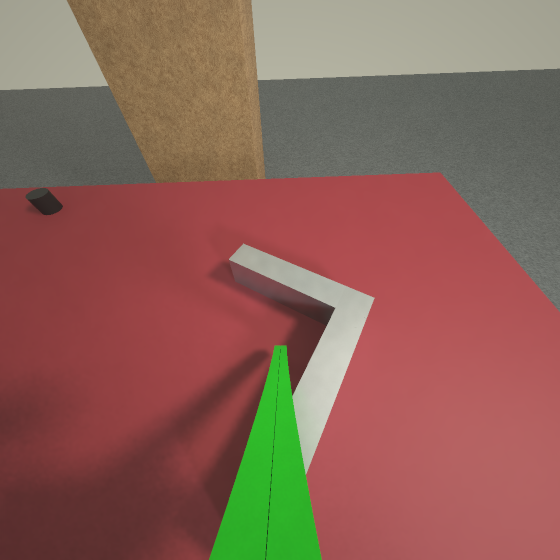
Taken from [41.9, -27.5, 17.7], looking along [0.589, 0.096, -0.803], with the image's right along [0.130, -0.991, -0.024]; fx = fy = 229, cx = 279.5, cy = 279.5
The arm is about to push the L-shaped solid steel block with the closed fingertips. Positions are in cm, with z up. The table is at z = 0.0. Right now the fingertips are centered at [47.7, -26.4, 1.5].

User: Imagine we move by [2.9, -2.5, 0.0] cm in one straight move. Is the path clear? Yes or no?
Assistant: No

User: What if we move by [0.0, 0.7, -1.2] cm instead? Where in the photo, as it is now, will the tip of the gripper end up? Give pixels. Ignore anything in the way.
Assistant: [271, 352]
